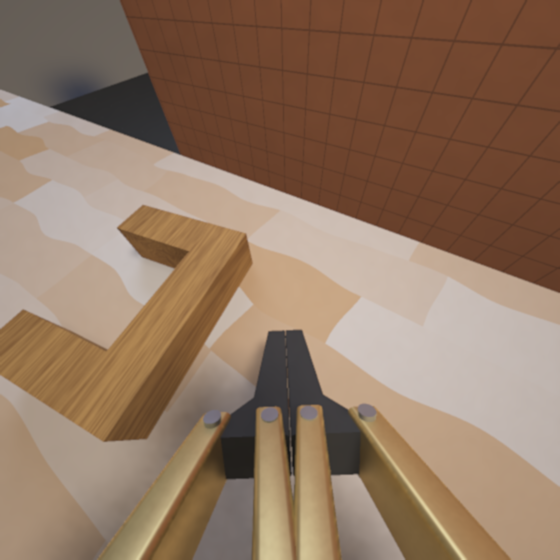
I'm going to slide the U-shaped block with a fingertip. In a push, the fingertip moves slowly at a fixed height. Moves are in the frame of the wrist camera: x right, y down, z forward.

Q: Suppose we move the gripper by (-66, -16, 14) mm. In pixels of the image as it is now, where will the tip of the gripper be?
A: (172, 308)

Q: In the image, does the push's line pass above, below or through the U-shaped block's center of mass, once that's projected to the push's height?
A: Through it

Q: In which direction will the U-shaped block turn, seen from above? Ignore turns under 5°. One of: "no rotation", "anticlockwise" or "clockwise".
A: no rotation

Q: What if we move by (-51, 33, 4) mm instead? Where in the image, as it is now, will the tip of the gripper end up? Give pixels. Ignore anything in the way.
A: (191, 400)
